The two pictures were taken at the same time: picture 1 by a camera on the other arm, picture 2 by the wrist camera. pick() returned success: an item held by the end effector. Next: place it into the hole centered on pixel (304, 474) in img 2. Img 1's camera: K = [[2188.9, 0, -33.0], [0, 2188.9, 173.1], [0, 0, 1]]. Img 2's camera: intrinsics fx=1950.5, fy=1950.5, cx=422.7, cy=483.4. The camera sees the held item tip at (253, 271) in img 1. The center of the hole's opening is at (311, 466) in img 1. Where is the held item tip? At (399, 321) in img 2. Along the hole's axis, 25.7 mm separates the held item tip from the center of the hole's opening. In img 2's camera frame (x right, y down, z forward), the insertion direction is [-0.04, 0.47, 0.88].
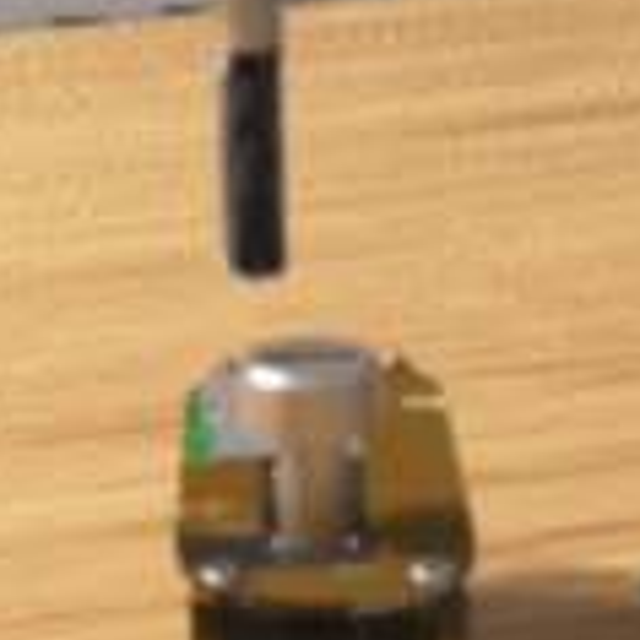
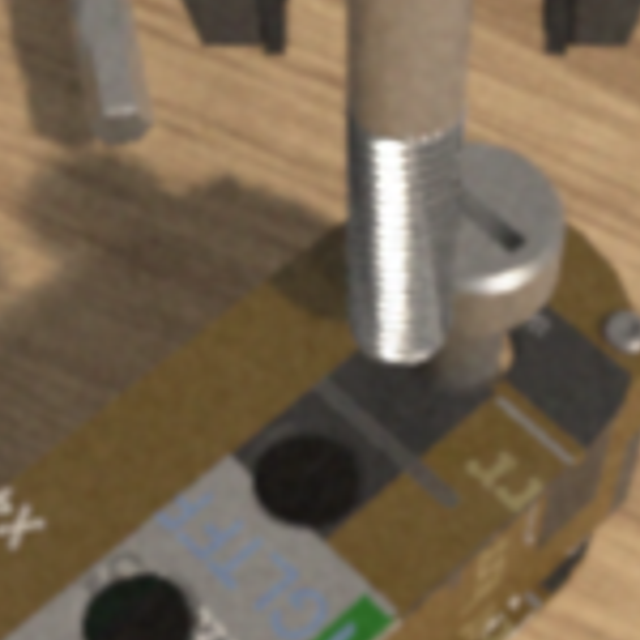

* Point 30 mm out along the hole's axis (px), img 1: (302, 221)
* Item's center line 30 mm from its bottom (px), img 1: (247, 9)
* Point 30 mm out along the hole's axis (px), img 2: (297, 282)
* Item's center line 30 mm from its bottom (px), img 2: (407, 53)
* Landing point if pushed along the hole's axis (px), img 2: (392, 481)
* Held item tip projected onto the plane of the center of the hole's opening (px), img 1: (261, 483)

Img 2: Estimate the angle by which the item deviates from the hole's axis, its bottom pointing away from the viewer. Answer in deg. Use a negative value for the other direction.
-1

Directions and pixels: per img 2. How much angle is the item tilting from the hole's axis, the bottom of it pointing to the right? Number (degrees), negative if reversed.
0

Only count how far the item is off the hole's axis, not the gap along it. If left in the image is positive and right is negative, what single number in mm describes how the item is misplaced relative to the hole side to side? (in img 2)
-8 mm

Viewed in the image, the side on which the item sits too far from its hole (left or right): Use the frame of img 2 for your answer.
Right

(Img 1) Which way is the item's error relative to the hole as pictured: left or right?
Left
